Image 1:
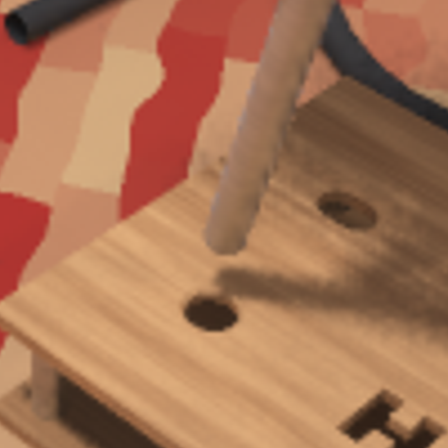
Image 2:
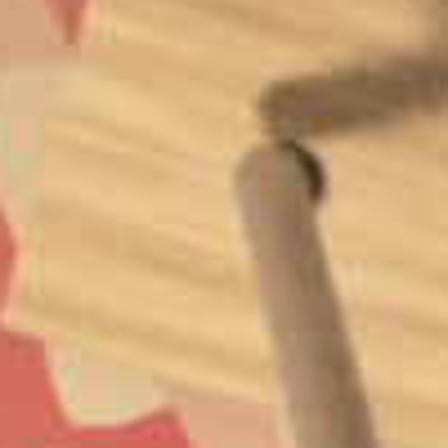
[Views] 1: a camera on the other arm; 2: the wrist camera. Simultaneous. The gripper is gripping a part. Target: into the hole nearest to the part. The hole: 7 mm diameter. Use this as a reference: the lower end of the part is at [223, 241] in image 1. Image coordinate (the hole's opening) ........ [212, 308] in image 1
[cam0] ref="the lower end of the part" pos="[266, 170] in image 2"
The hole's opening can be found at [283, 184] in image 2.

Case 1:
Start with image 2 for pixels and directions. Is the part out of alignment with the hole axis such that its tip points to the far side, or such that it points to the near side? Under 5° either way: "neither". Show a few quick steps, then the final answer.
Tip at [266, 170]
30 mm back along its center line: [325, 399]
If it were straight, that would be at [239, 326]
The difference has a component of 64.3 px to the far side
At about 13.96 px/mm, that's 64.3 / 13.96 = 4.6 mm
Its rear end leans asin(4.6 / 30) = 9° that way, so its tip points to the near side
Answer: Near side
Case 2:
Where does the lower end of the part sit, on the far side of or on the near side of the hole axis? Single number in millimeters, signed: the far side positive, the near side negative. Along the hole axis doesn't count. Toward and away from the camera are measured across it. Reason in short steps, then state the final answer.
Image 2: tip at [266, 170], hole at [283, 184]
Image 1: tip at [223, 241], hole at [212, 308]
Let g be the gap along the axis, d the offset away from image 2's camera, and s the offset to the right in image 2
s ≈ -1.5 mm
In image 2 it looks -0.8 mm out along the axis: 0.34 g + 0.94 d + 0.01 s = -0.8
In image 1 it looks 8.3 mm out along the axis: 0.73 g - 0.61 d - 0.31 s = 8.3
Solving: g = 7.7 mm, d = -3.6 mm
Answer: -3.6
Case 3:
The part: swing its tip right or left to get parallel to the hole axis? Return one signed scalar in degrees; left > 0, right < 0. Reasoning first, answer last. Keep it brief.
Tip at [266, 170]
30 mm back along its center line: [325, 399]
If it were straight, that would be at [239, 326]
The difference has a component of 97.4 px right
At about 15.33 px/mm, that's 97.4 / 15.33 = 6.4 mm
Its rear end leans asin(6.4 / 30) = 12° that way, so its tip points left
Answer: -12
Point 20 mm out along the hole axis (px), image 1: [228, 183]
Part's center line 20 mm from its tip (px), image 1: [258, 141]
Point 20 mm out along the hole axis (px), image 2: [269, 277]
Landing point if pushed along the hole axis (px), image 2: [271, 138]
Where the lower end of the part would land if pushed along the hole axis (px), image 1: [217, 287]
